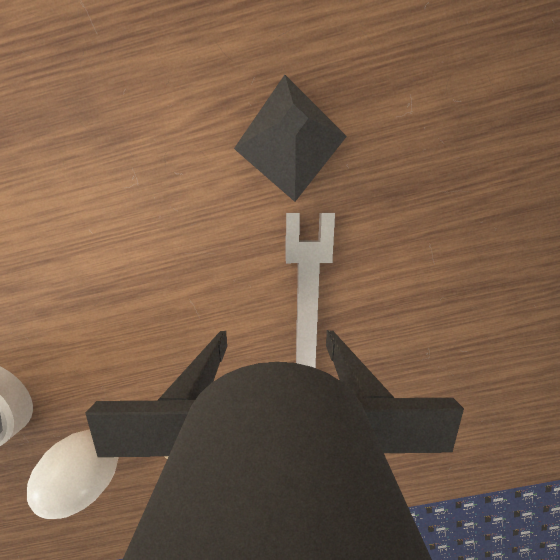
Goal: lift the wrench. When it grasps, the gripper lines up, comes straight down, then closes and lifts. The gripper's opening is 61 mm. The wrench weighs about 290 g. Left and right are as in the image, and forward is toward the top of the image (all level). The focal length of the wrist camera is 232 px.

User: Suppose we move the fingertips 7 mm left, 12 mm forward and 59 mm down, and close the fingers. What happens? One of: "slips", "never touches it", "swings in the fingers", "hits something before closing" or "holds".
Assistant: hits something before closing

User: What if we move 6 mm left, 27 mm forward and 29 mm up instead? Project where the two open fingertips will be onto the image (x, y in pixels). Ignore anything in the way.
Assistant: [197, 319] and [329, 318]

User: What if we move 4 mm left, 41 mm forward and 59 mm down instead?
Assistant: [233, 256] and [308, 256]
